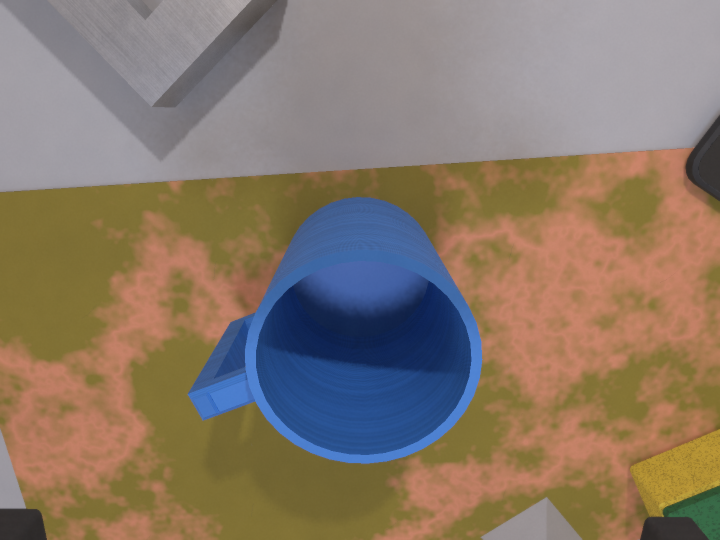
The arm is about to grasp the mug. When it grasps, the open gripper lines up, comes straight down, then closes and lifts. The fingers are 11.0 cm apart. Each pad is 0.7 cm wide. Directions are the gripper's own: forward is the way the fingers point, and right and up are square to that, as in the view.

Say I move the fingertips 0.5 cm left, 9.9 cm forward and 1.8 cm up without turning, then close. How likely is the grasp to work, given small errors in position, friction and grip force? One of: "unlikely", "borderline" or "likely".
borderline
